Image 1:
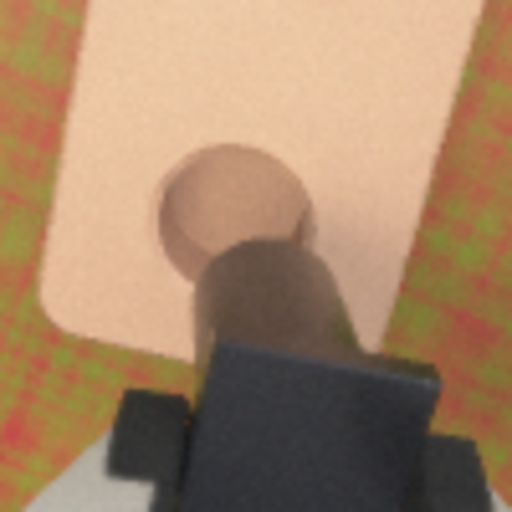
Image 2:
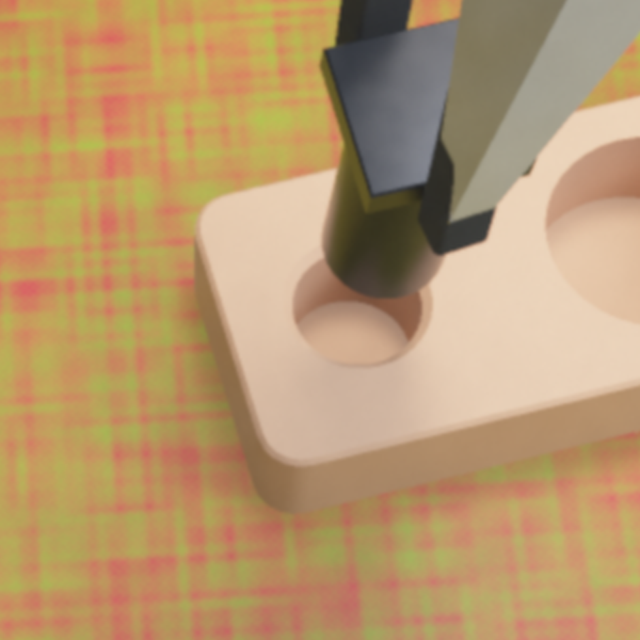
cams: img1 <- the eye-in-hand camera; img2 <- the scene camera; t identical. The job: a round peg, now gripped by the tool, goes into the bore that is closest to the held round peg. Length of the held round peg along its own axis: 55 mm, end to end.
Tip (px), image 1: (266, 310)
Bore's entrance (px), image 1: (231, 228)
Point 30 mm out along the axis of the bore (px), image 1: (222, 279)
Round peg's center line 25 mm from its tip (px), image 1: (280, 371)
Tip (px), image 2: (383, 241)
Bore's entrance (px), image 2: (357, 301)
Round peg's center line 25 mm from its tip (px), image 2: (402, 183)
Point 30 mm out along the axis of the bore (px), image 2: (370, 228)
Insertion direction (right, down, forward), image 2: [0.05, 0.38, 0.92]
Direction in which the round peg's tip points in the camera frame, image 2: [0.02, 0.28, 0.96]
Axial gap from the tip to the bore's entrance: 38 mm
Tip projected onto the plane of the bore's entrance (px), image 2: (366, 333)
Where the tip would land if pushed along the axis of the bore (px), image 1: (271, 240)
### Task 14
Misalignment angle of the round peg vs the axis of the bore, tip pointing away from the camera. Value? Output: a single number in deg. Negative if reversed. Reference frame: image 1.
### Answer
0
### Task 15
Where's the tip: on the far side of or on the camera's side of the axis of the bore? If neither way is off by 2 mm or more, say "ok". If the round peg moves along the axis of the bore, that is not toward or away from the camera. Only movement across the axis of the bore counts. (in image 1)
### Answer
ok
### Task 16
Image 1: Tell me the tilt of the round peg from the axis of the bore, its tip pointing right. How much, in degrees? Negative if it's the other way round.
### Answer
-6
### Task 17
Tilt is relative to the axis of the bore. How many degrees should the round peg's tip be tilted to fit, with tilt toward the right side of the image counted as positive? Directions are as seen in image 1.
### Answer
6°
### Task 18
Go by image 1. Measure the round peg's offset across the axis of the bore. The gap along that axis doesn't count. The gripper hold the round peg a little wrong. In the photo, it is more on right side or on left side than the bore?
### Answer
Right side
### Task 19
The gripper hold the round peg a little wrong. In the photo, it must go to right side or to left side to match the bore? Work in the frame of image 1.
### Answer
Left side
